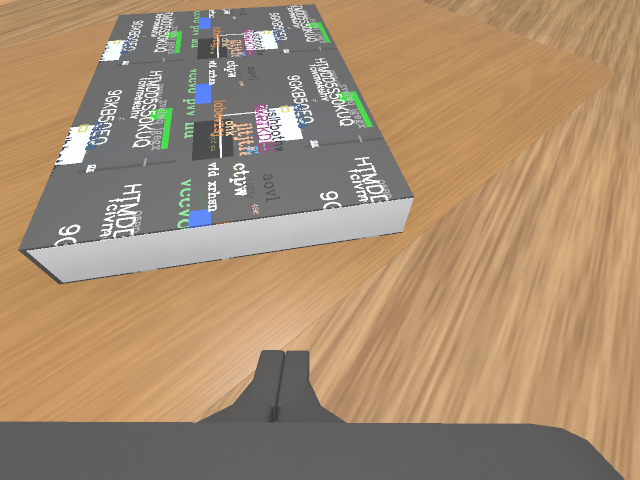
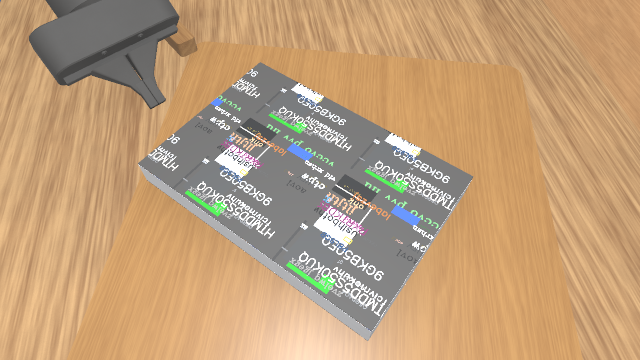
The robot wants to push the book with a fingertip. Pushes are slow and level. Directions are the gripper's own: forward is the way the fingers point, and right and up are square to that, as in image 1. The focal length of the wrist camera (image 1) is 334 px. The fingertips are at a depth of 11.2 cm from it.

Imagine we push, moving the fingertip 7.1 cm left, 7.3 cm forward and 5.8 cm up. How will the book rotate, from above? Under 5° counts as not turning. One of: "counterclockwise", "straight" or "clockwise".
clockwise

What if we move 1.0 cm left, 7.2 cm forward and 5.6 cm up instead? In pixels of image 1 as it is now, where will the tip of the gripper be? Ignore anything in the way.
[276, 175]
